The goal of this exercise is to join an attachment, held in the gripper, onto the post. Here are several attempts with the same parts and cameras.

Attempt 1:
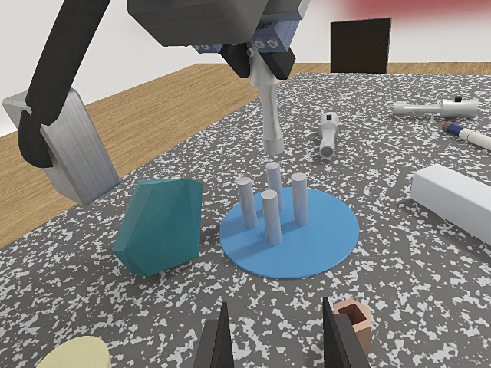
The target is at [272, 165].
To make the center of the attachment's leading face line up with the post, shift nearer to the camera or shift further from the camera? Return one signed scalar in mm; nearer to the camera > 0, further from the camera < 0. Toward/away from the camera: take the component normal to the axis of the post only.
-1.5
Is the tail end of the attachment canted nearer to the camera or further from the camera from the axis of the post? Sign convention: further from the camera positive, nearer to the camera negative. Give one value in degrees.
0
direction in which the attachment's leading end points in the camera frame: [0.15, 0.85, 0.51]

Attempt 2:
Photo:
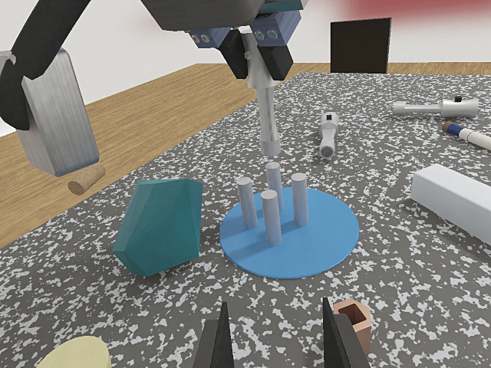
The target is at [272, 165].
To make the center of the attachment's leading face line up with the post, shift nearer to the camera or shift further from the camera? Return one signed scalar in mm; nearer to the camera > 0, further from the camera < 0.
0.0
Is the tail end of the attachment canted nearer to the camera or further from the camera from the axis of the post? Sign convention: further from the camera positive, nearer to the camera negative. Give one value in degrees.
0
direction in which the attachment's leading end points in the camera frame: [0.14, 0.84, 0.52]

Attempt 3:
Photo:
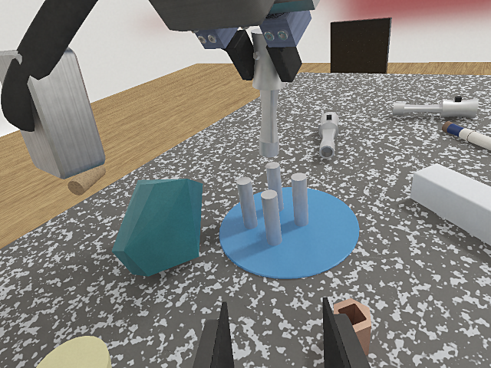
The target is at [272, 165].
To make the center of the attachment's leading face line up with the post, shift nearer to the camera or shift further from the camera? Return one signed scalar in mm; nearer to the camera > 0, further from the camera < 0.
0.1
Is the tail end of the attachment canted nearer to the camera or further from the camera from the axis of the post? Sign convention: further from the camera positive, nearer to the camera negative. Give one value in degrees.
-3
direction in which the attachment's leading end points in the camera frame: [0.04, 0.82, 0.57]

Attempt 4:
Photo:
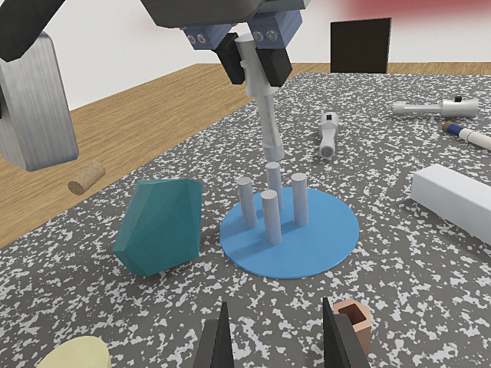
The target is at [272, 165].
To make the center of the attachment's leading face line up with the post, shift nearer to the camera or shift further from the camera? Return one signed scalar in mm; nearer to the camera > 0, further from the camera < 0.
-5.7
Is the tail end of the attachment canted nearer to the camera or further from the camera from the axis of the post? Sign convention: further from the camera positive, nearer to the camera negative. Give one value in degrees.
-5
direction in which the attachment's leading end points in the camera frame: [0.21, 0.79, 0.58]

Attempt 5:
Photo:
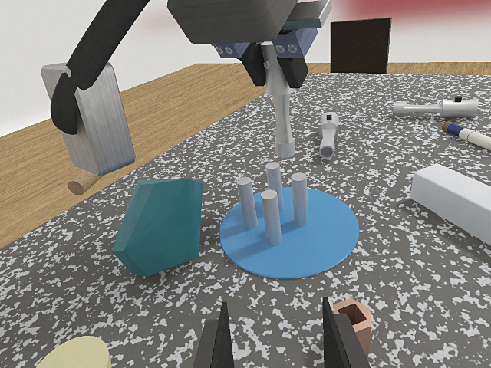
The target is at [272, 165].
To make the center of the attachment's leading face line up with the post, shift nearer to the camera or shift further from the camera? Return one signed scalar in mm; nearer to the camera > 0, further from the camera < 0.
15.5
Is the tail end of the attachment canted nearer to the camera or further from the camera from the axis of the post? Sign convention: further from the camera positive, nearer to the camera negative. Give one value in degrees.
0
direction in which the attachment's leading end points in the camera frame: [0.14, 0.84, 0.52]

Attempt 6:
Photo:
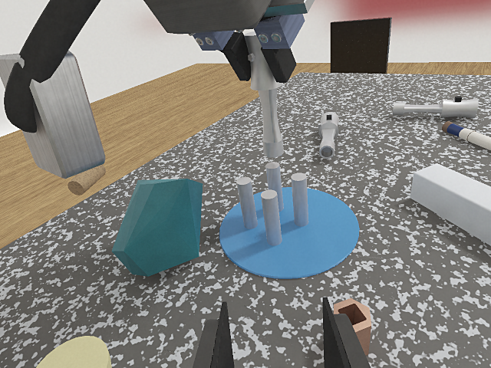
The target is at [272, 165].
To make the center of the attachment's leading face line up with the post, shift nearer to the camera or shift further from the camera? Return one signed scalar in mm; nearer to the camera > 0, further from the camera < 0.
1.2
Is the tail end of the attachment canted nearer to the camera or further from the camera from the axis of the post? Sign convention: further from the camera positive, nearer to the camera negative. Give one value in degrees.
0
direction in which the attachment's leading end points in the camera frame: [0.14, 0.84, 0.52]
